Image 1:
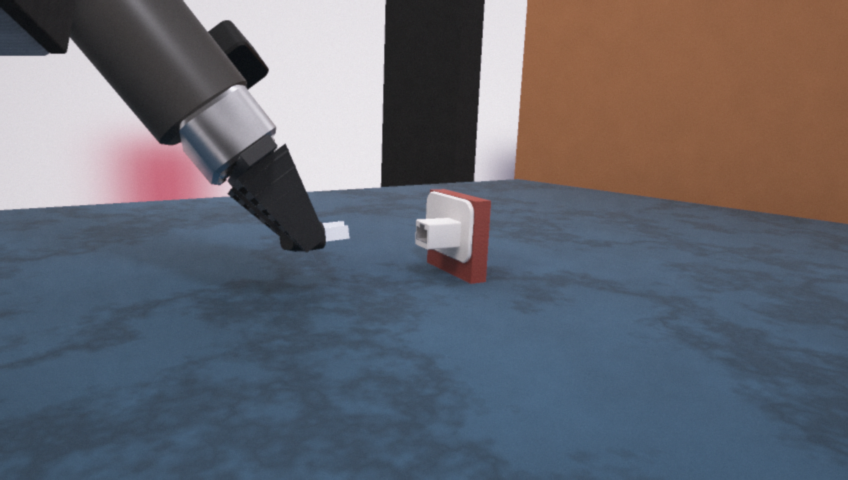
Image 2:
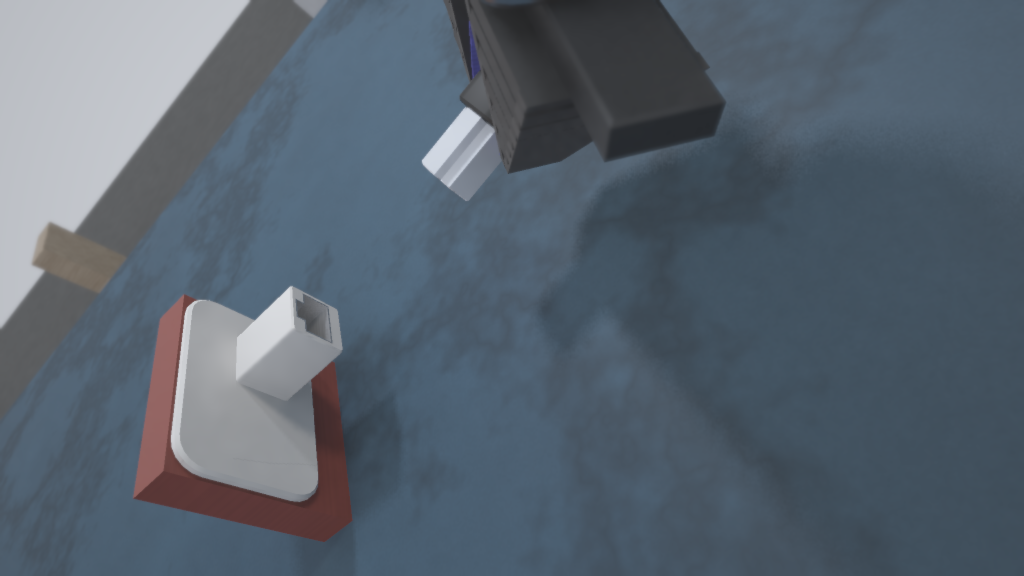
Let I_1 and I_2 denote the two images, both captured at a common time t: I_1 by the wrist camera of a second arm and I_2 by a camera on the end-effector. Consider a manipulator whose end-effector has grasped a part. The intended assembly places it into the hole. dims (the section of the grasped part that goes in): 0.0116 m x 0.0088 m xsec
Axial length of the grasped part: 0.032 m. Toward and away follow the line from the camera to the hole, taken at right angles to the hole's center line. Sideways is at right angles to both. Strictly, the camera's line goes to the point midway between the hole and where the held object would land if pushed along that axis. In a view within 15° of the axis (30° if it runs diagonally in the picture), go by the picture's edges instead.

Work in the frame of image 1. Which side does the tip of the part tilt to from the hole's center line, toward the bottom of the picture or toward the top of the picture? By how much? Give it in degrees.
up, 3 degrees
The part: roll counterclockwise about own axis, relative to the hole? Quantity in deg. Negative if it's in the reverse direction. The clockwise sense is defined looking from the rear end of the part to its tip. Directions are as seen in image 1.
12
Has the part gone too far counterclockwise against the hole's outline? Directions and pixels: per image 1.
Yes
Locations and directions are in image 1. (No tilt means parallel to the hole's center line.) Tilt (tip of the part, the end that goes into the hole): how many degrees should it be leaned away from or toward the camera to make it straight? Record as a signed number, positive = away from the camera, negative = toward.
-14°
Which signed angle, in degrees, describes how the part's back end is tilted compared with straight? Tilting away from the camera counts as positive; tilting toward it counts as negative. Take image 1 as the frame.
-14°
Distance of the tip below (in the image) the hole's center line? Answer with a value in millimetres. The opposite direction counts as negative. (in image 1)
-4.0
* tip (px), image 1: [342, 232]
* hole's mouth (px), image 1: [421, 234]
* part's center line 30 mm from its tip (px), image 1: [290, 238]
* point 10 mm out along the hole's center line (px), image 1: [405, 235]
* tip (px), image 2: [444, 181]
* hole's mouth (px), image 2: [317, 318]
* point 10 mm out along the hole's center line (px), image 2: [345, 292]
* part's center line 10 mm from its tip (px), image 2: [474, 144]
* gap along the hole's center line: 45.8 mm
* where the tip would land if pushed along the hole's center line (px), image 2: [303, 313]
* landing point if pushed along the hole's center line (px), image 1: [421, 227]
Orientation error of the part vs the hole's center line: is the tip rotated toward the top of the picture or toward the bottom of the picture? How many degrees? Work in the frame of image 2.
down, 8 degrees
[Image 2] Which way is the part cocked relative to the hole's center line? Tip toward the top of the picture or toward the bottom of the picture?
down
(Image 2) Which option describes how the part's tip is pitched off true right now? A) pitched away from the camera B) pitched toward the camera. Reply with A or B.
B
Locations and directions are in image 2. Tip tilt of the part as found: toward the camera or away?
As found, the tip is tilted 12° toward the camera.
